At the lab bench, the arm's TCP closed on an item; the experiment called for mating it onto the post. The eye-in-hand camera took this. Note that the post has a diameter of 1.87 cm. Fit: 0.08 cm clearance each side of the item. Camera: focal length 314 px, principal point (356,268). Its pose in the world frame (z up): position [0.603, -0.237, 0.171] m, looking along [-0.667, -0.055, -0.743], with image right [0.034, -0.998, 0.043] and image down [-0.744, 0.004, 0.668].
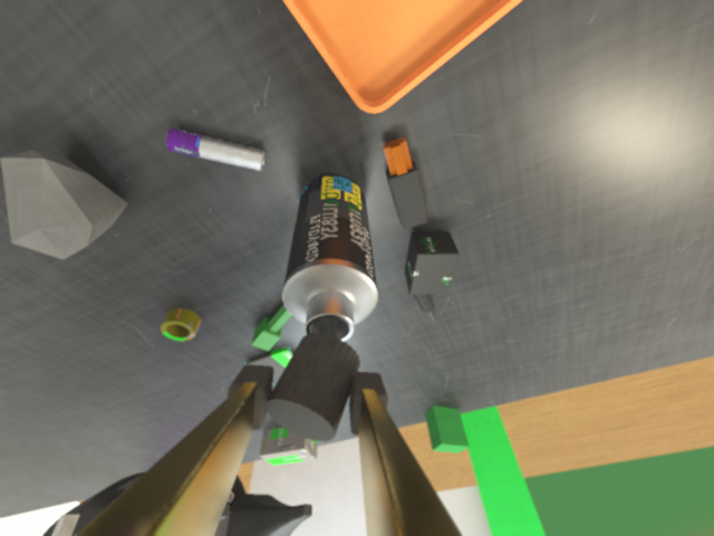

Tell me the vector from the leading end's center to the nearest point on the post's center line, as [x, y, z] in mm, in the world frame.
[6.9, 0.0, 0.0]
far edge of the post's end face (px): (329,344)
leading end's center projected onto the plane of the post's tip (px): (330,340)

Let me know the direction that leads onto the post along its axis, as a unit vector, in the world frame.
[0.00, 0.00, -1.00]
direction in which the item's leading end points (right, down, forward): [0.31, -0.61, 0.73]

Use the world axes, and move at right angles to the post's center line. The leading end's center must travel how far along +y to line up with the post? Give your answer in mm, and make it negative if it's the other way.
0.0

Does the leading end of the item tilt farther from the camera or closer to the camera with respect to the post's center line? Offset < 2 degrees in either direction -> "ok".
ok
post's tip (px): (329,330)
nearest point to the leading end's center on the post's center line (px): (329,343)

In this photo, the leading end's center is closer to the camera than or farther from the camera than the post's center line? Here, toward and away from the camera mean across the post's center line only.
farther

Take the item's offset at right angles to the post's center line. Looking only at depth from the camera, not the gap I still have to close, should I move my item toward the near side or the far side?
Toward the near side.
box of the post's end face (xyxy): [304, 314, 354, 344]

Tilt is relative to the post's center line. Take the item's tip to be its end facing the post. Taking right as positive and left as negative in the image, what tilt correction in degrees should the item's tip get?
-20°

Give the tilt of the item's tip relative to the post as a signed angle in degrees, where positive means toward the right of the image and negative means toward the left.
+20°
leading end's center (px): (329,354)
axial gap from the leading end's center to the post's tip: 5.9 mm

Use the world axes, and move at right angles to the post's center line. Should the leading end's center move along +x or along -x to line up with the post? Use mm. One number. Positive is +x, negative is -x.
6.9
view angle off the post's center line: 53 degrees
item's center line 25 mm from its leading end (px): (300,417)
